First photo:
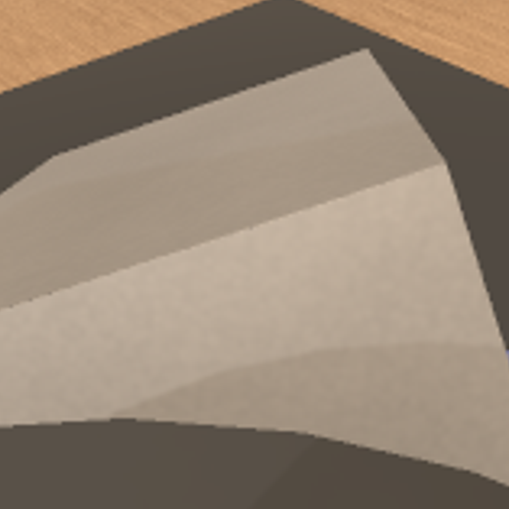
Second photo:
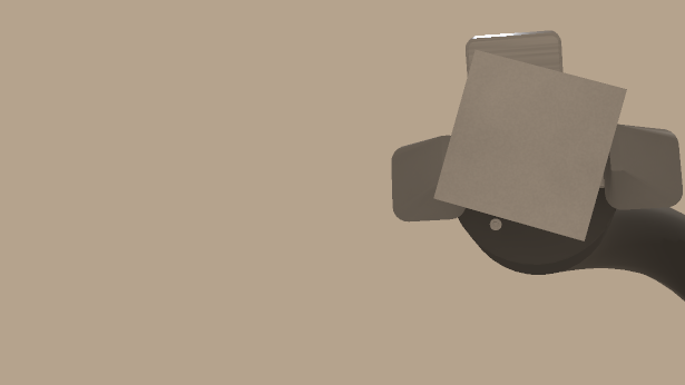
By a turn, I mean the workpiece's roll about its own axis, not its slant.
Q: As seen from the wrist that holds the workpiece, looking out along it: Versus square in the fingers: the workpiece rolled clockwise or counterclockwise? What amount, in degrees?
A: counterclockwise, 19 degrees
